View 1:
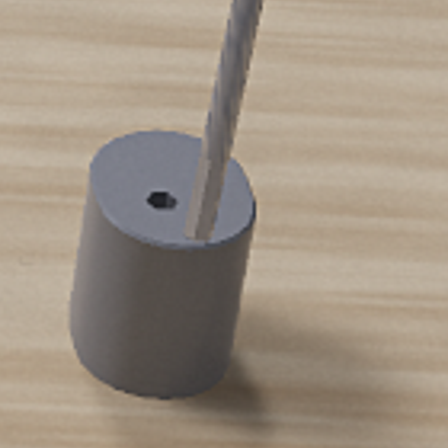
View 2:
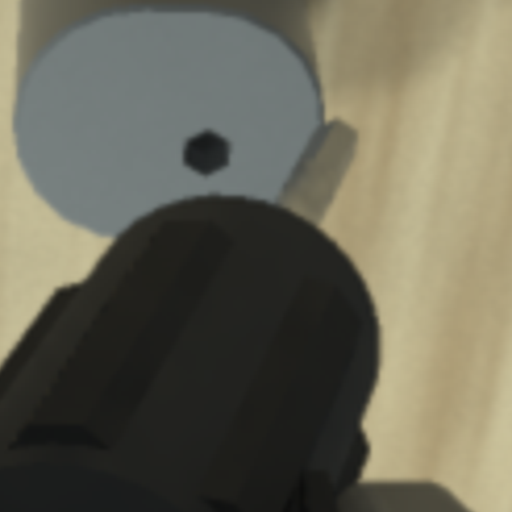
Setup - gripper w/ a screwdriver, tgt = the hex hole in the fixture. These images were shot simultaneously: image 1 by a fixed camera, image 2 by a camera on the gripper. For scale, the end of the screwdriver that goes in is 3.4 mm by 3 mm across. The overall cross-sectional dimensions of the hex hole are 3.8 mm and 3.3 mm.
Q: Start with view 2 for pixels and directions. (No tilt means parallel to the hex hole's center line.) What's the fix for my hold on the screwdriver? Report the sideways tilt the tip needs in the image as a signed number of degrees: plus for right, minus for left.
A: -13°
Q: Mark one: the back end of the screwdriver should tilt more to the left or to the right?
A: right
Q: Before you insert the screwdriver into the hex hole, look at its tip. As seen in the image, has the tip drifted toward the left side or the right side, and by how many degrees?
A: The right side, 13 degrees
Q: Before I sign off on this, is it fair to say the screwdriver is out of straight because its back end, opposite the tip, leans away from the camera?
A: No
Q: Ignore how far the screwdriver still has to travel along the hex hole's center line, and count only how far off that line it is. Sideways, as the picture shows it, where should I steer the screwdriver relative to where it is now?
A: Further left
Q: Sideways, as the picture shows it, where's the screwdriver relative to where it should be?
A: Too far right
